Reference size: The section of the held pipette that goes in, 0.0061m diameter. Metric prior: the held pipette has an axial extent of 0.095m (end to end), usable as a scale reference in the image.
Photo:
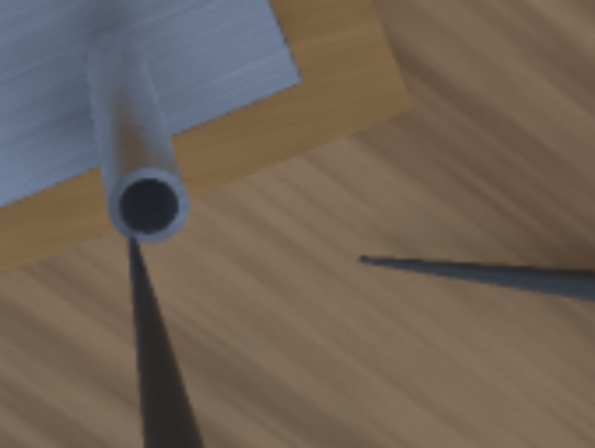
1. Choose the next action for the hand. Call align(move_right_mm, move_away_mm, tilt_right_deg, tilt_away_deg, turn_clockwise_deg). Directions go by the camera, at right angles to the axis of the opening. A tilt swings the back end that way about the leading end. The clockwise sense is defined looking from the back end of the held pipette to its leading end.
align(2.7, -3.8, 0, -2, 0)
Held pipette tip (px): [132, 241]
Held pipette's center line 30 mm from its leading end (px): [163, 395]
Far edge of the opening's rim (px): [154, 233]
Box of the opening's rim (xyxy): [118, 178, 178, 233]
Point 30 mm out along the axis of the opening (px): [181, 342]
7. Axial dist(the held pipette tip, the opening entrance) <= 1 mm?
Yes
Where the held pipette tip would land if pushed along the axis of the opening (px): [132, 240]
